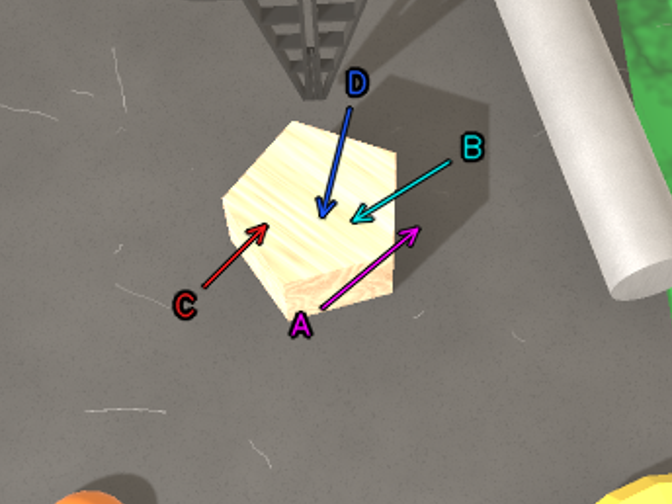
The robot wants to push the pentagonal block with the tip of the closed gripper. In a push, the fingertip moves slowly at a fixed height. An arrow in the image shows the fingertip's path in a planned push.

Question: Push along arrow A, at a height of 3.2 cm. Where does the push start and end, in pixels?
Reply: From (322, 308) to (417, 229)

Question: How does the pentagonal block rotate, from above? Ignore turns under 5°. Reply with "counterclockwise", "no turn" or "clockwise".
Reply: counterclockwise
